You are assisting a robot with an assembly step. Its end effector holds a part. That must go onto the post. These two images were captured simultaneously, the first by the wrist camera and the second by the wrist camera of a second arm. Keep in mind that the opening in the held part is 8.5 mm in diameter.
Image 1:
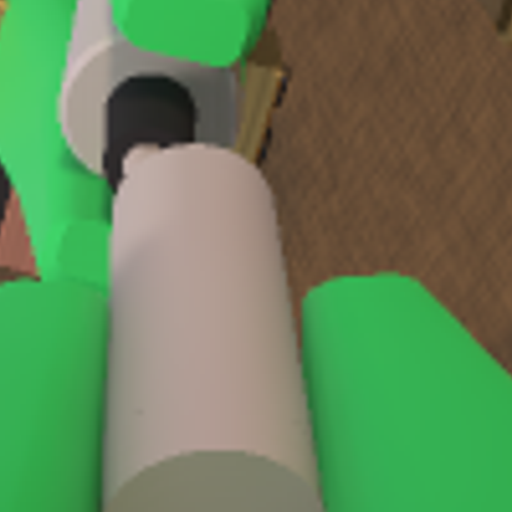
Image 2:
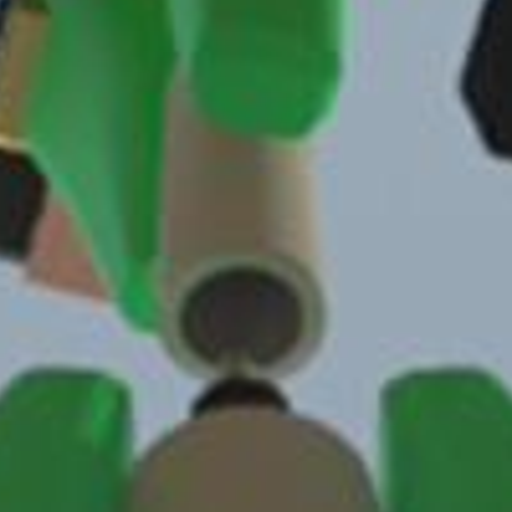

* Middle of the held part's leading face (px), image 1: [193, 214]
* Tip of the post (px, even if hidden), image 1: [145, 205]
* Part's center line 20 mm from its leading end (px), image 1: [202, 349]
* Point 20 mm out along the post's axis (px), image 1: [136, 344]
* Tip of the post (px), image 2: [236, 367]
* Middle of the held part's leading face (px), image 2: [241, 321]
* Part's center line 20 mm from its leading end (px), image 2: [236, 196]
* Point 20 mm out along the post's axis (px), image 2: [225, 242]
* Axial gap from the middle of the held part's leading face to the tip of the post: 0.0003 m
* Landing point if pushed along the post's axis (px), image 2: [242, 323]
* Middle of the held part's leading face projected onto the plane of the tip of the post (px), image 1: [193, 212]
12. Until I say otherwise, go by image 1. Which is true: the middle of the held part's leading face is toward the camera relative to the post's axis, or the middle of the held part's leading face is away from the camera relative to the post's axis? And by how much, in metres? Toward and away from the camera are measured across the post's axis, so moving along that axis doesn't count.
0.0004 m away
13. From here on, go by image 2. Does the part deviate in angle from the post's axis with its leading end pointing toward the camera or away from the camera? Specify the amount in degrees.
1° away
